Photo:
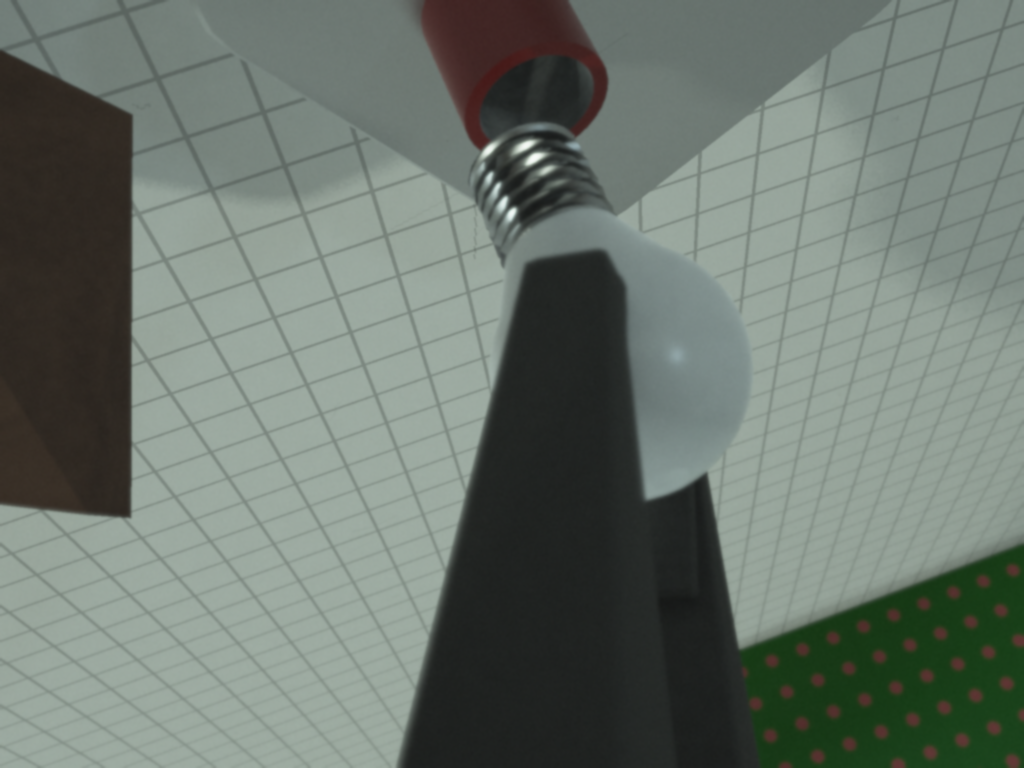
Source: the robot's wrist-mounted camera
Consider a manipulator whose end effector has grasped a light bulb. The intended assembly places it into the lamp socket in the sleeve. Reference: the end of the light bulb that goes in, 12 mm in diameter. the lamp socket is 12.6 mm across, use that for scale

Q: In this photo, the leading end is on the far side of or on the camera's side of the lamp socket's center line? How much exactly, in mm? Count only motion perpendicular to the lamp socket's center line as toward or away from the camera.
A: 2 mm to the camera's side
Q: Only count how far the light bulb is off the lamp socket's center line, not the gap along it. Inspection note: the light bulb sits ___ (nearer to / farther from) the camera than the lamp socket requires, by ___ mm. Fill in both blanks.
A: Nearer to, 2 mm
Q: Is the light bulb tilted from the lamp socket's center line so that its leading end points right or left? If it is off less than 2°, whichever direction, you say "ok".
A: ok
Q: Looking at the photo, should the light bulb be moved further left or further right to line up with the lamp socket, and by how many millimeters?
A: Further right, 4 mm
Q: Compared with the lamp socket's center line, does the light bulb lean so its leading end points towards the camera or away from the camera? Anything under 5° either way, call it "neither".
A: neither
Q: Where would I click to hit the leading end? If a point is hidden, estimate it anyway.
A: (523,164)
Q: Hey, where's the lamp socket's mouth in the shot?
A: (537,103)
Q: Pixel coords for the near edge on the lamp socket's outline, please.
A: (518,64)
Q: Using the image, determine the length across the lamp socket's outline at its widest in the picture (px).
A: 122
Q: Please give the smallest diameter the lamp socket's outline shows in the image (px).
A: 83
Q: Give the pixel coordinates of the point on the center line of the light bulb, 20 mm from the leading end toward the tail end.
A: (595,318)
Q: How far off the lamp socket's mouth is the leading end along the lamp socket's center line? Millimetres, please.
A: 8 mm
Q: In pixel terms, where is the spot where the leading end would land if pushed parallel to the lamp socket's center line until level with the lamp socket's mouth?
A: (497,110)
